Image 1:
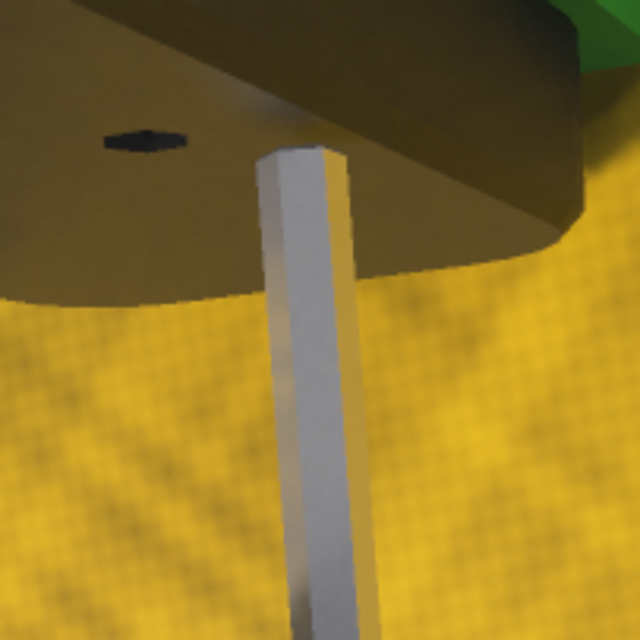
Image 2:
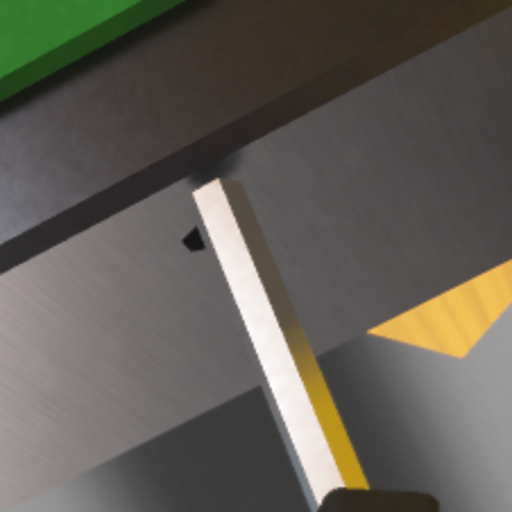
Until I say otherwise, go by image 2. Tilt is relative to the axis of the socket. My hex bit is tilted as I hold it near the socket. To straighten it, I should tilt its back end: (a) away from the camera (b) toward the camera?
a
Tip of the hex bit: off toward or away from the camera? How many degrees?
Away, 2.0°
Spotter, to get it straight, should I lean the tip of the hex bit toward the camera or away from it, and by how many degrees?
Toward the camera, 2.0°
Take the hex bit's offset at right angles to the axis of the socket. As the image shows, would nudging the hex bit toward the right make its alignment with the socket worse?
Yes
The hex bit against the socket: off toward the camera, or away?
toward the camera
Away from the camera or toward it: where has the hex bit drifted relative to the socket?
Toward it
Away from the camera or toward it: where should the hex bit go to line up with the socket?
Away from it
